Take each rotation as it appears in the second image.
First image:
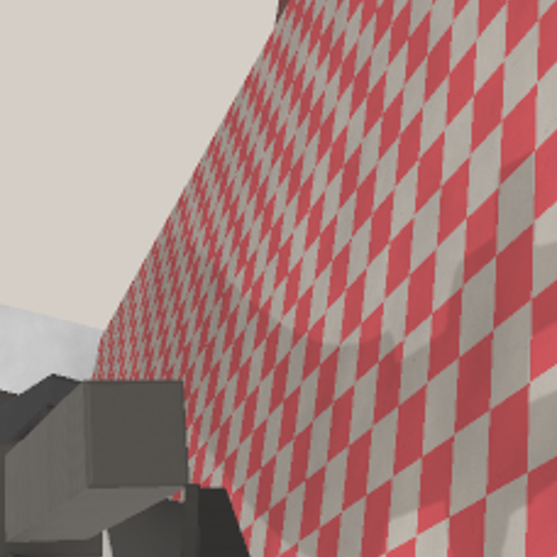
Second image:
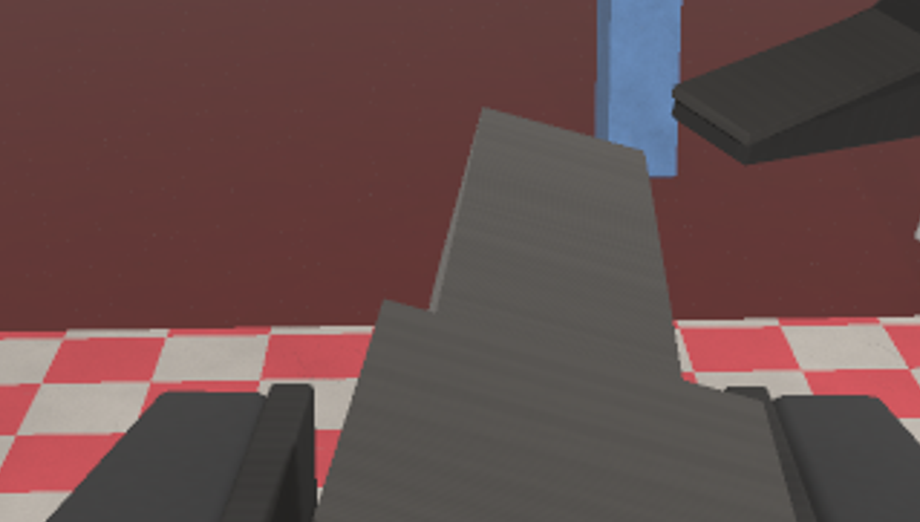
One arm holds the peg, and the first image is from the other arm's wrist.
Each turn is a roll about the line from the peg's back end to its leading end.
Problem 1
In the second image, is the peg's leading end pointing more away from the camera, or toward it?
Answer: away
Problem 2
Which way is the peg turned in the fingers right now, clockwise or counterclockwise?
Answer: clockwise
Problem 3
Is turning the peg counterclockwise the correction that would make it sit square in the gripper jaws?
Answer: yes
